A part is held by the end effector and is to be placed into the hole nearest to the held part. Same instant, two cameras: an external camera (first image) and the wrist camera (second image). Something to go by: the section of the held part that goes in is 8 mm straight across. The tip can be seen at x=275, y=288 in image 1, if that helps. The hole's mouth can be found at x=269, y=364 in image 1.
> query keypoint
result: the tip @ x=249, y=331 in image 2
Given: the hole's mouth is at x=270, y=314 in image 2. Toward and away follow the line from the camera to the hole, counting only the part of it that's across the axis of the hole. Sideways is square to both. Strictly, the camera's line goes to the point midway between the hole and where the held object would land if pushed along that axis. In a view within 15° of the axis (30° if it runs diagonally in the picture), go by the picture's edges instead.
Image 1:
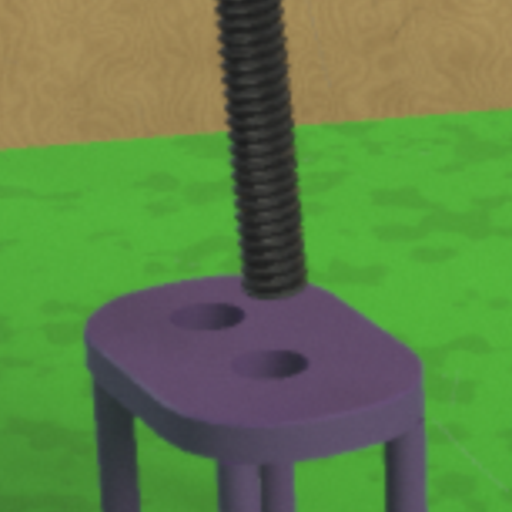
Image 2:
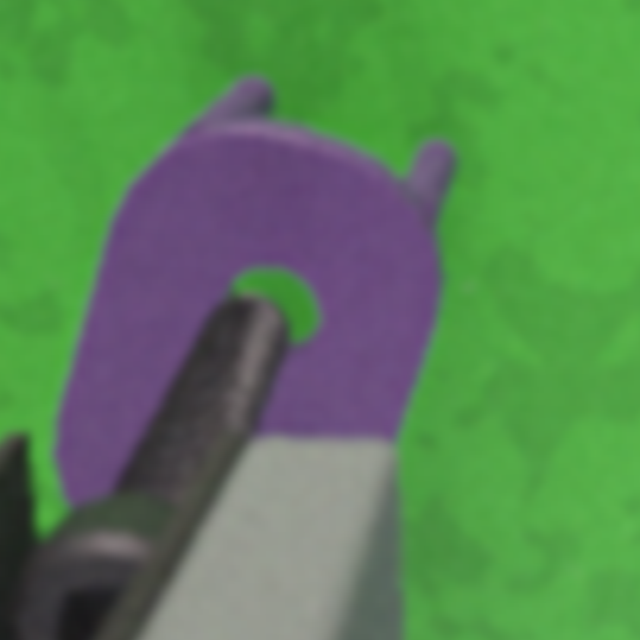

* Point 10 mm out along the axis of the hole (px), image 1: x=265, y=283
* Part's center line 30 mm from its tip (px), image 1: x=251, y=31
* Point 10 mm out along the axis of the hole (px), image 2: x=250, y=347
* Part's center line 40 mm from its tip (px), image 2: x=156, y=529
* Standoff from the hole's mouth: 9.6 mm
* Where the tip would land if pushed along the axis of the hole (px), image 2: x=268, y=300
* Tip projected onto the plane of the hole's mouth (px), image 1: x=278, y=367

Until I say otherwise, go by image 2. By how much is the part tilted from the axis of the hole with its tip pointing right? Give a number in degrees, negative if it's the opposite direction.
-2

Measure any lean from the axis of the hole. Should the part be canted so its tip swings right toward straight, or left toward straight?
Right

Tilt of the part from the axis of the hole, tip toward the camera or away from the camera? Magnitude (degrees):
Toward, 1°

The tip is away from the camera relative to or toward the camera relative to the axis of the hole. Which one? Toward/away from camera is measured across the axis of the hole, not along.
Toward

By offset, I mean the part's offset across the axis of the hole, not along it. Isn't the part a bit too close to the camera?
Yes
